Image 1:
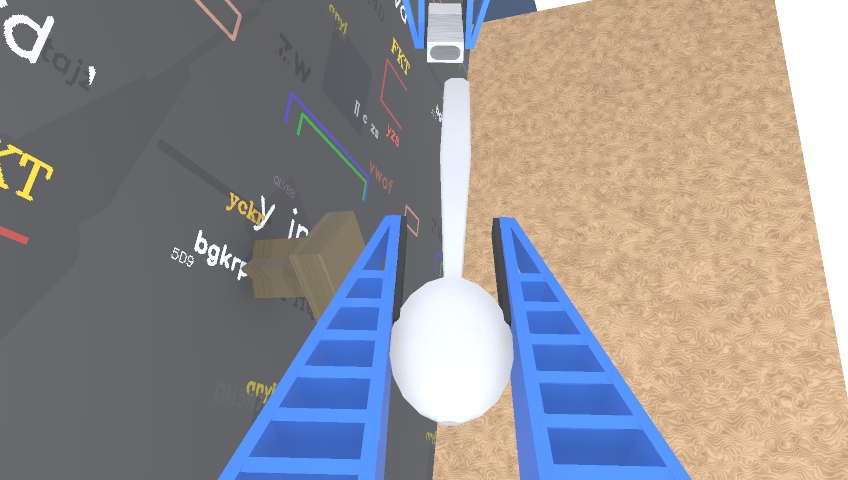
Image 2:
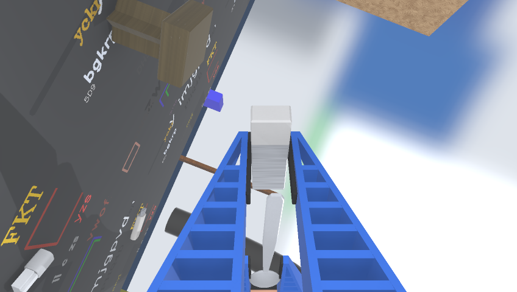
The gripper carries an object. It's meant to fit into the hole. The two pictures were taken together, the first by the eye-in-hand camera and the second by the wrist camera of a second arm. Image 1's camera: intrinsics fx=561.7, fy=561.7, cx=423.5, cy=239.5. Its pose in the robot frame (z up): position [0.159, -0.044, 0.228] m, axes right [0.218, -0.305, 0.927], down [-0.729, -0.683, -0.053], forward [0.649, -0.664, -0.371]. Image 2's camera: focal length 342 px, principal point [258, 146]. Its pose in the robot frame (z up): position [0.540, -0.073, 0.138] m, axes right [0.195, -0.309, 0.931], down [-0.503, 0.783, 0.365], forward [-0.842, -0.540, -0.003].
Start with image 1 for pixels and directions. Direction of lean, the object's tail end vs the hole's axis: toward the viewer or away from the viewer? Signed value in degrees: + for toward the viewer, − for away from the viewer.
1.5
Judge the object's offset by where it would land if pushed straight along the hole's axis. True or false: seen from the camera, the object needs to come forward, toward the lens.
True
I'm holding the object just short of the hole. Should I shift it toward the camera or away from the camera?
I should shift it toward the camera.
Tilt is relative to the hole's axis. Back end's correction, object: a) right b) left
a
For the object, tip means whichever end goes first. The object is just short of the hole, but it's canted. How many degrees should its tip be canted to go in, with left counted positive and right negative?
+1.7°
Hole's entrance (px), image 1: [445, 52]
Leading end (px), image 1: [457, 80]
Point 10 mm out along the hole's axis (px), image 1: [445, 62]
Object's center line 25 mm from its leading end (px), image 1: [456, 107]
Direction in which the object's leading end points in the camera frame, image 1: [0.05, -0.64, 0.77]
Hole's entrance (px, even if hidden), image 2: [268, 182]
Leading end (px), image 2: [276, 194]
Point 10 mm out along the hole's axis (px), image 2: [267, 192]
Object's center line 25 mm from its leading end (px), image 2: [273, 215]
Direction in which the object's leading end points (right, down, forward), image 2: [0.03, -0.64, -0.77]
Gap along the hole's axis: 19.4 mm
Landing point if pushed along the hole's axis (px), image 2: [277, 176]
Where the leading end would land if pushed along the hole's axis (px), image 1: [456, 61]
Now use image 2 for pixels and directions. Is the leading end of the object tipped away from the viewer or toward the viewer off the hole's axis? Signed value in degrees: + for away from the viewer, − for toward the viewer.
1.5
